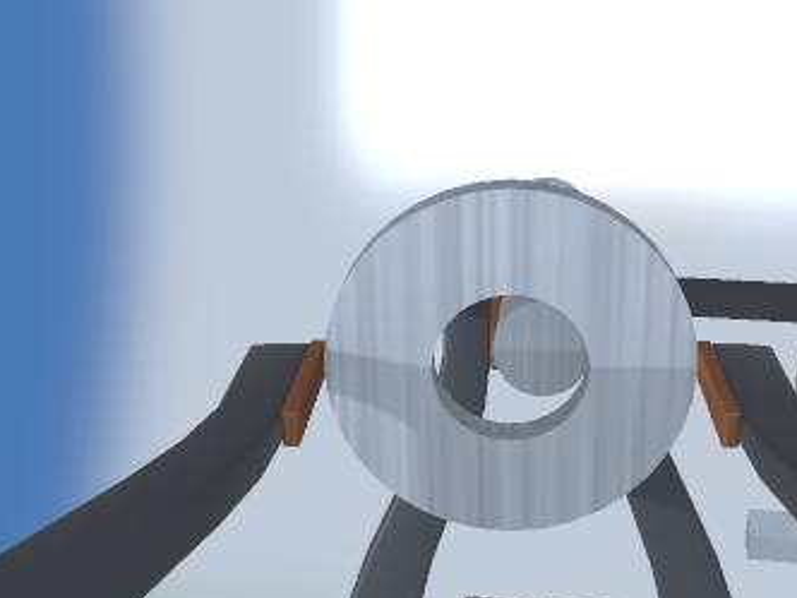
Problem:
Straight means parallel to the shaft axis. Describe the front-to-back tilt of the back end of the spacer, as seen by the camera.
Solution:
Leaning away from the camera
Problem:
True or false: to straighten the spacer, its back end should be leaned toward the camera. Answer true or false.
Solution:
true
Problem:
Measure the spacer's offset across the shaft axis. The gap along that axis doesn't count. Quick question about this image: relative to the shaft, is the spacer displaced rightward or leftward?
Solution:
It's displaced leftward.
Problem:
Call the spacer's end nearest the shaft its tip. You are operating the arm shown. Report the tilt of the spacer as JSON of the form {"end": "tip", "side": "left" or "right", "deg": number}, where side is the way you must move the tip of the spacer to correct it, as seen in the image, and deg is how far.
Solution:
{"end": "tip", "side": "right", "deg": 3}
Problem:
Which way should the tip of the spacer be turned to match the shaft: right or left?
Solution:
Right
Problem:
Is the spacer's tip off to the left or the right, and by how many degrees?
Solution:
The left, 3°
